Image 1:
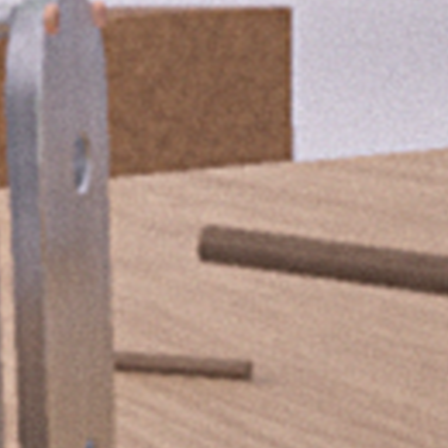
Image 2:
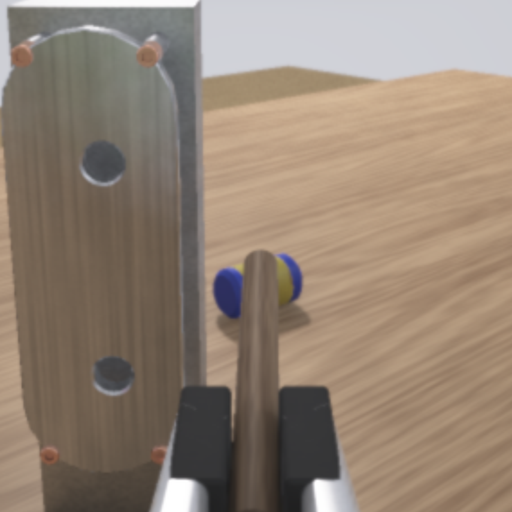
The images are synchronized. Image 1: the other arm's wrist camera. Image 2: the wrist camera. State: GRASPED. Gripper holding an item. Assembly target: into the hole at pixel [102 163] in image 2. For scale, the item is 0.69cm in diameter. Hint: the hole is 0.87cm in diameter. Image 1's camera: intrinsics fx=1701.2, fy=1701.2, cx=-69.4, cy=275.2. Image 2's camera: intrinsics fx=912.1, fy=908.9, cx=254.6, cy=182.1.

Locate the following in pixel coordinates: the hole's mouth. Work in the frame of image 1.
(81, 161)

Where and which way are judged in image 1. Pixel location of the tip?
(201, 242)

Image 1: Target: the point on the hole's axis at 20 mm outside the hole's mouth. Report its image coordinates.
(208, 161)

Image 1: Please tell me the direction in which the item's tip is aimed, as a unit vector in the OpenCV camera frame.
[-0.92, -0.14, 0.36]

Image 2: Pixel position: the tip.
(260, 263)

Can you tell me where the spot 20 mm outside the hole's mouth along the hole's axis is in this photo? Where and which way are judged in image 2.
(85, 190)

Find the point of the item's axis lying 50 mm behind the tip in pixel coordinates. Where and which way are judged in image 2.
(256, 415)

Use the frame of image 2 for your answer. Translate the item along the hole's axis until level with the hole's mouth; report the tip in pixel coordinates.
(260, 244)

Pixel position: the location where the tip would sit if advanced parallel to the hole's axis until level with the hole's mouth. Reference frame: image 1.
(137, 241)

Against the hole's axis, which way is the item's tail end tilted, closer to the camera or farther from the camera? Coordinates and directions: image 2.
farther

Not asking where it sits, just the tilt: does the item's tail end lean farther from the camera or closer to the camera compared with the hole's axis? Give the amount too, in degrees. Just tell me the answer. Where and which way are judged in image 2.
farther, 7 deg

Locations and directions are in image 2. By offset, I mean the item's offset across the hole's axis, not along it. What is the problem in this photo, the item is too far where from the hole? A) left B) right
B

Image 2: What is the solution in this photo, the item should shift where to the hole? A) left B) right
A

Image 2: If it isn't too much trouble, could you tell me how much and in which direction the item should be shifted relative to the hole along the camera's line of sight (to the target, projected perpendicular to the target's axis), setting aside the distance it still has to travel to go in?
8.9 mm toward the camera

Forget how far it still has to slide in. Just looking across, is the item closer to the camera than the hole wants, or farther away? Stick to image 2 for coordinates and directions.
farther away
